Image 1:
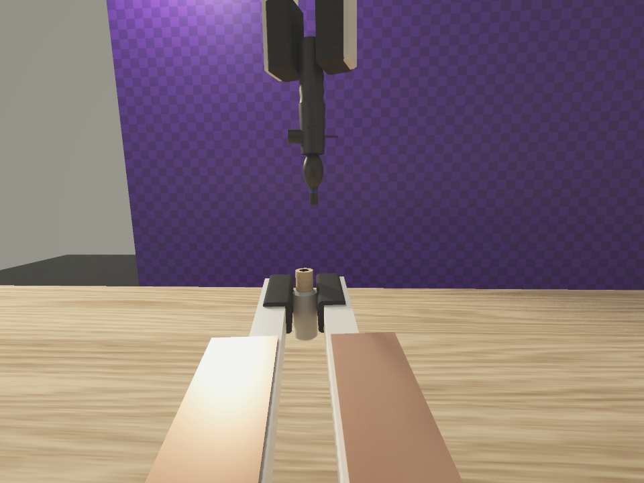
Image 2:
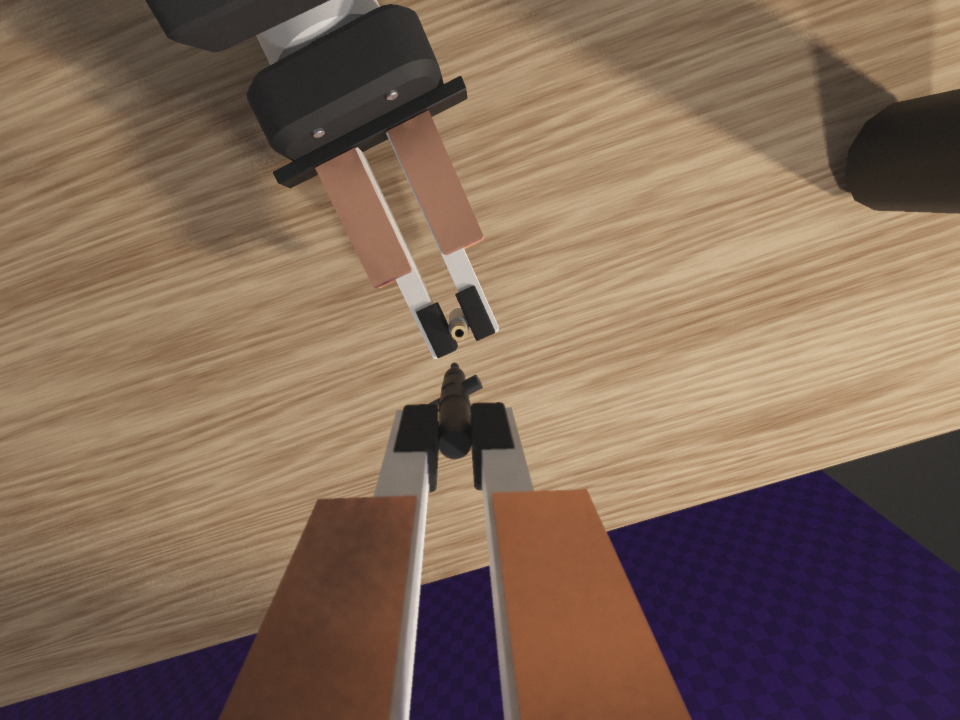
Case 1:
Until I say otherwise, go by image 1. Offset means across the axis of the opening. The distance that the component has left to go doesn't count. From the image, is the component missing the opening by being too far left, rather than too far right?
No
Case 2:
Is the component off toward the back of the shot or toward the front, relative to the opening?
Toward the back
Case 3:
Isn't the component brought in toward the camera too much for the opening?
No
